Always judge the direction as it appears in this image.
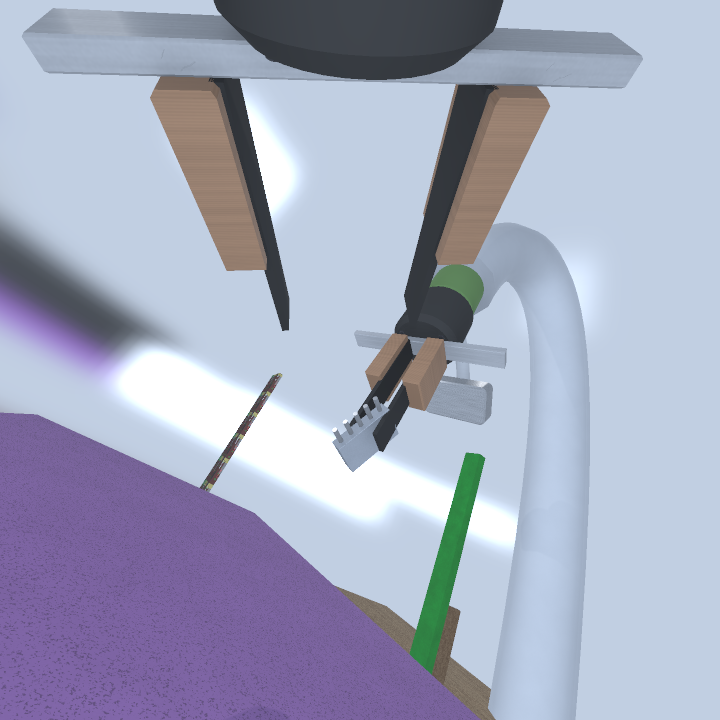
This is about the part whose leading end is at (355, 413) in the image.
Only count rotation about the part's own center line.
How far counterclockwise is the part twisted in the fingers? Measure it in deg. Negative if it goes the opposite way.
-23
